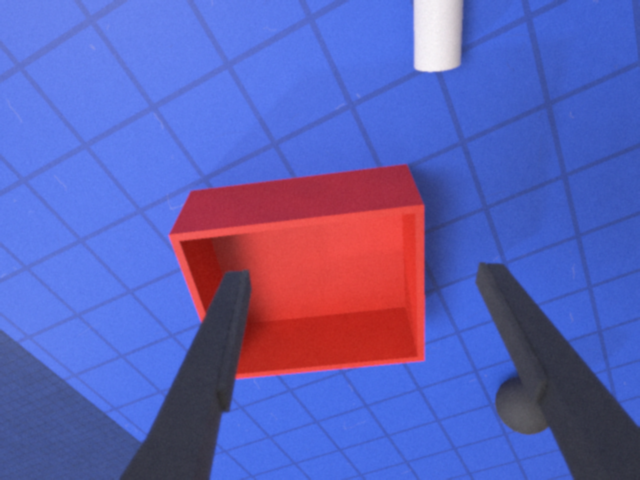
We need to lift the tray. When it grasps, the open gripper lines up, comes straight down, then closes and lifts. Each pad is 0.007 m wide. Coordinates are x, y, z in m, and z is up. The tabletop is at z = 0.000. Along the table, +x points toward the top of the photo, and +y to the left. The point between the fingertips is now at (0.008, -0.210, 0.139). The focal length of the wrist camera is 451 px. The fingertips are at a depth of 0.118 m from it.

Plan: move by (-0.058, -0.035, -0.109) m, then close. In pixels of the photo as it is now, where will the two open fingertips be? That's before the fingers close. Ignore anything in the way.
(350, 237) and (460, 233)

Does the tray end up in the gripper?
Yes.

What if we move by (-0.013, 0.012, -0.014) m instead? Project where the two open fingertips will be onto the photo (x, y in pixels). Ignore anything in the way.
(220, 283) and (414, 277)

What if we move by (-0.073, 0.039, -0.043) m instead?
(187, 351) and (324, 347)
